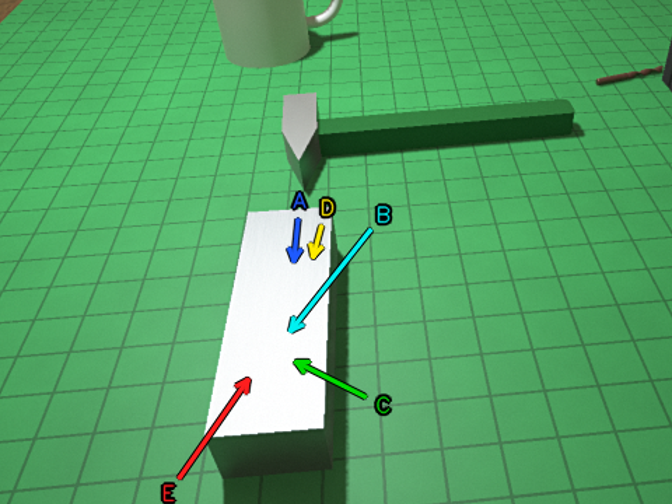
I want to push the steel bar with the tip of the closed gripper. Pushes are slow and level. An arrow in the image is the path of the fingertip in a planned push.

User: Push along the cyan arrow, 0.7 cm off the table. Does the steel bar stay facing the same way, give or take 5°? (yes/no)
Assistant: no
